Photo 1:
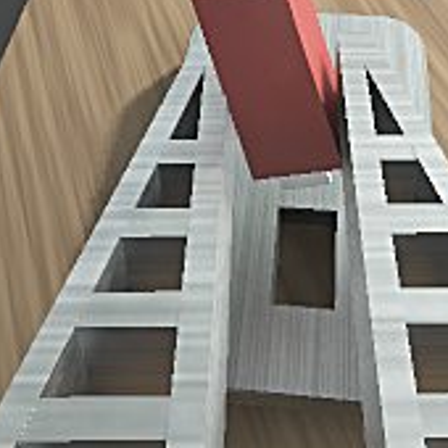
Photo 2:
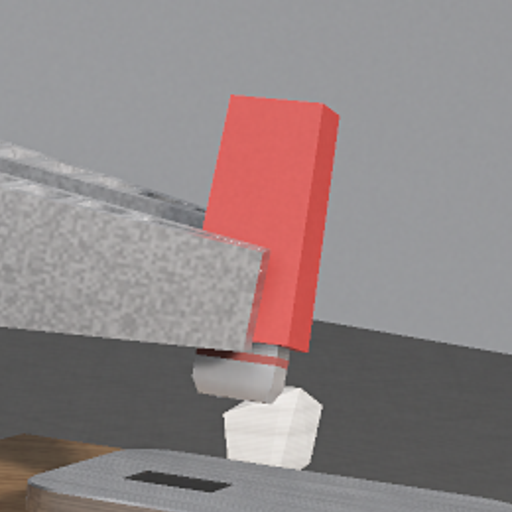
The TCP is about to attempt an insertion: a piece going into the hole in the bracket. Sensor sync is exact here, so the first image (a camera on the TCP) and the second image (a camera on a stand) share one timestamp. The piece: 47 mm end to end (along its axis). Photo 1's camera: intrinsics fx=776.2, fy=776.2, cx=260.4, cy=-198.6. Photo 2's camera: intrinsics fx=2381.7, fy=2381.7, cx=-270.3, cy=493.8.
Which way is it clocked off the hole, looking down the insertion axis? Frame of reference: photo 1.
Counterclockwise

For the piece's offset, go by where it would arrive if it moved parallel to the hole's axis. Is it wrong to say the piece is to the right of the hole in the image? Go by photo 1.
No

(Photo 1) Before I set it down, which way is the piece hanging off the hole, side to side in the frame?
Right

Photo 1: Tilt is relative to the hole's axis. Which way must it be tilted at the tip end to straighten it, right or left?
left

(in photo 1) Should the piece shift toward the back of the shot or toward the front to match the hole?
Toward the front

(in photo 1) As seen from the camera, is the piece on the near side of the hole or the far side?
far
